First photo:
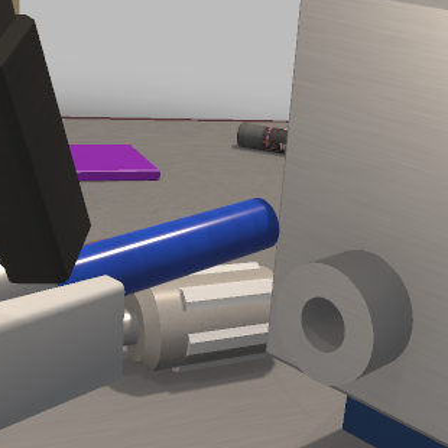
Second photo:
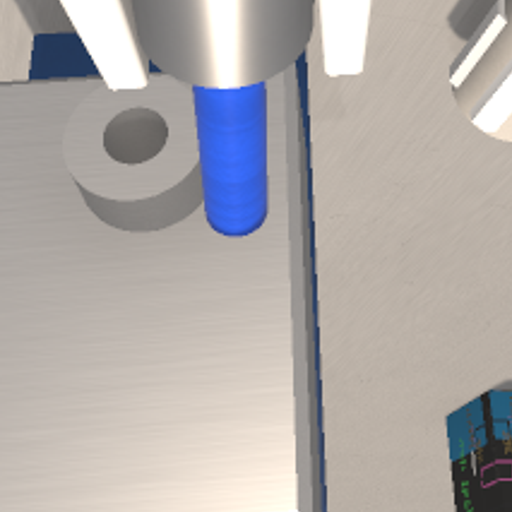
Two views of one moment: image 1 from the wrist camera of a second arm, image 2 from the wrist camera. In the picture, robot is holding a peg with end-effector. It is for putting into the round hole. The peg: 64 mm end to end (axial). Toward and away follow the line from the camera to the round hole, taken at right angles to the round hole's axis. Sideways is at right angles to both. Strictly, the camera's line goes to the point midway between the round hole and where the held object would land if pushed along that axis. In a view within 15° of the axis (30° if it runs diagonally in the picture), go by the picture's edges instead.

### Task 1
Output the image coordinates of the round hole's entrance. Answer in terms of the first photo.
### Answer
(322,324)
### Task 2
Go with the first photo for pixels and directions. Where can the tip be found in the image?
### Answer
(262,223)
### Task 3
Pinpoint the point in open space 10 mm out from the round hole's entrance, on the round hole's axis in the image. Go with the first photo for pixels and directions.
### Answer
(280,341)
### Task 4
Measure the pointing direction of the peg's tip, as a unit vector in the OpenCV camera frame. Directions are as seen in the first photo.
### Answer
[0.68, -0.28, 0.68]
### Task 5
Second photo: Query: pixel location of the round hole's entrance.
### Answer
(135,135)
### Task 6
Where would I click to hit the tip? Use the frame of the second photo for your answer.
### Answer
(236,209)
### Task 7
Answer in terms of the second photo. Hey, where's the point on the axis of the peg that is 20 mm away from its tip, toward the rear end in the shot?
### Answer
(231,128)
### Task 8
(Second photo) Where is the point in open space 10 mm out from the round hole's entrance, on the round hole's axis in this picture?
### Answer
(121,101)
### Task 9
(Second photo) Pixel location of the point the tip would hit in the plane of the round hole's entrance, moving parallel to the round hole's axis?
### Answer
(237,211)
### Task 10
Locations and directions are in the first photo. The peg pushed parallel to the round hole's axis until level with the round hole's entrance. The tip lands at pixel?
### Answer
(265,222)
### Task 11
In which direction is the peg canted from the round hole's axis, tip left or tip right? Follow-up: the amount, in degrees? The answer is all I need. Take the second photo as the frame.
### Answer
6 degrees left
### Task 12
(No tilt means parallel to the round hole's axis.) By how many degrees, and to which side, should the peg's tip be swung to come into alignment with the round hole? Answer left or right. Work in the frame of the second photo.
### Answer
6 degrees, right
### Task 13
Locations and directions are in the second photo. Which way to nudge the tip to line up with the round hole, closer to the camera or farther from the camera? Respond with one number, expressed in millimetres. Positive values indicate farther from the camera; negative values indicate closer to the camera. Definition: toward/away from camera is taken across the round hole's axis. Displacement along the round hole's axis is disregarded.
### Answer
17
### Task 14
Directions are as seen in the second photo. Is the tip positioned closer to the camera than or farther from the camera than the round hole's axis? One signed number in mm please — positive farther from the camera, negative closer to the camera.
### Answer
-17
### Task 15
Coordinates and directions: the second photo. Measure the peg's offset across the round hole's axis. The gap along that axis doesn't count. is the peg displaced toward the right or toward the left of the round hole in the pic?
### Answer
toward the right
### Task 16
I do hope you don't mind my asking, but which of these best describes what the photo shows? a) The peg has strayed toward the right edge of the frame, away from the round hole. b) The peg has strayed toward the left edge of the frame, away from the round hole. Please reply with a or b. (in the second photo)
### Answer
a
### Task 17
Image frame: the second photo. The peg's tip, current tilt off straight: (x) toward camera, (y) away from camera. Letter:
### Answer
x
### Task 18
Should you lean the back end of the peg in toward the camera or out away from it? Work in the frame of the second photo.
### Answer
toward
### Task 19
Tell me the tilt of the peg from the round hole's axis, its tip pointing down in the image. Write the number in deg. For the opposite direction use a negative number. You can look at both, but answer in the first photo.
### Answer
-3
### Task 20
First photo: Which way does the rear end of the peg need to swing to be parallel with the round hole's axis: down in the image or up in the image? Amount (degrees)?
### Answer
3 degrees up
